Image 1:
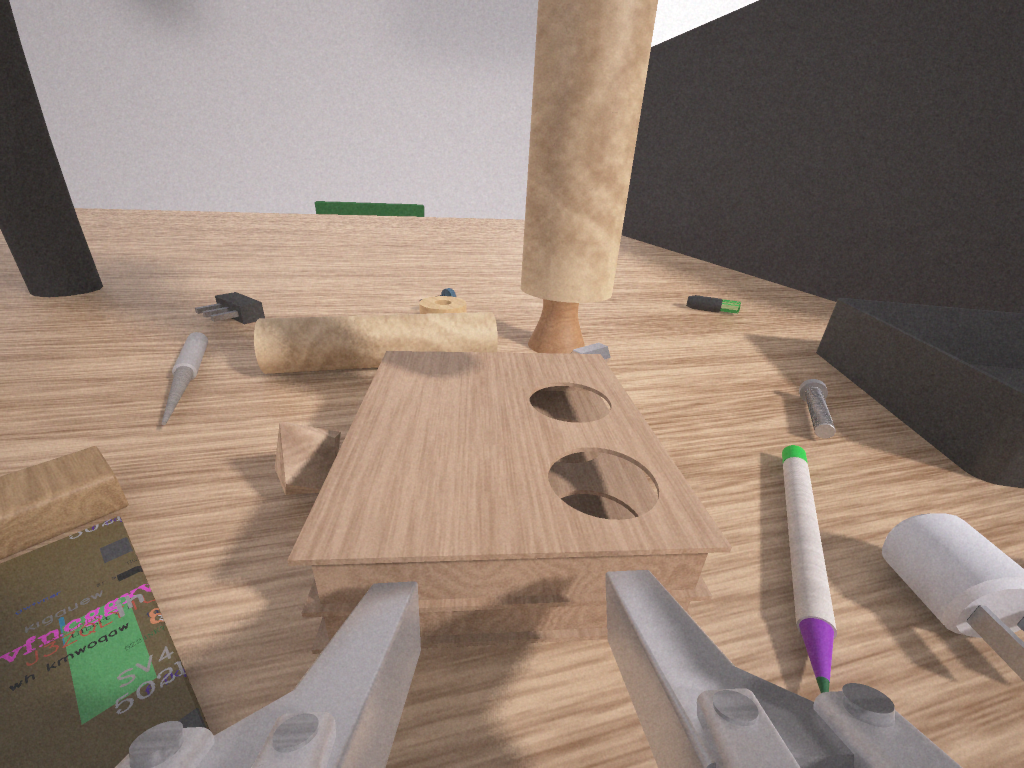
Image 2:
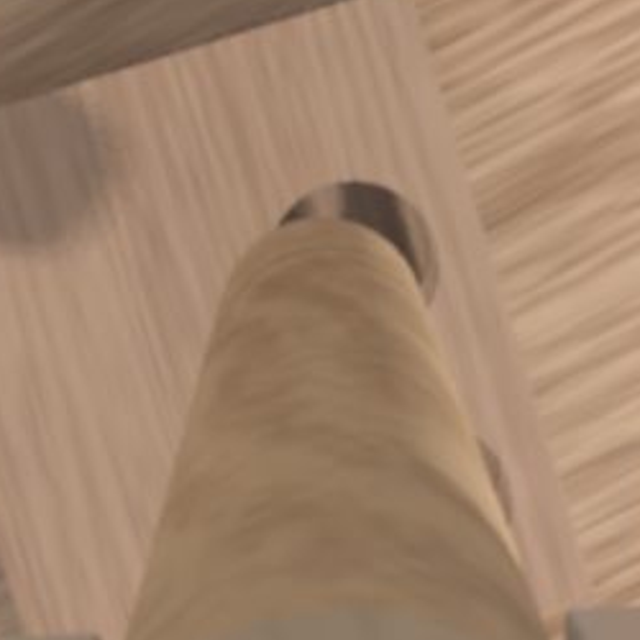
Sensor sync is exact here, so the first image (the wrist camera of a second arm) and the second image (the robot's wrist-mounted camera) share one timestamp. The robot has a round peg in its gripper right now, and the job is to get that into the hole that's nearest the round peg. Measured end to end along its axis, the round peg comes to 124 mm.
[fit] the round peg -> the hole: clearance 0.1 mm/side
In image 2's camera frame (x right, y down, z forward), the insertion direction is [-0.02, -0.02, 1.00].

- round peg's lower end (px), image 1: [565, 290]
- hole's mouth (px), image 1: [570, 400]
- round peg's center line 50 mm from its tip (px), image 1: [585, 107]
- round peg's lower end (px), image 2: [321, 319]
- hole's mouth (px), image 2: [352, 266]
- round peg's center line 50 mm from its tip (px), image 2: [325, 431]
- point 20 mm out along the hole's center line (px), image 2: [357, 294]
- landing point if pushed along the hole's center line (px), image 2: [318, 261]
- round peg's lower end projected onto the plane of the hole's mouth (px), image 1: [554, 397]
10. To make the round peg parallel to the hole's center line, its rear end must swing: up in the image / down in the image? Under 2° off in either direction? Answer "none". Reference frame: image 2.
none
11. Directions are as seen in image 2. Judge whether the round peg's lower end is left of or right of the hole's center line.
left
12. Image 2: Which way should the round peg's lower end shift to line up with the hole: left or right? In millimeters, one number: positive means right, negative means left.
5.9
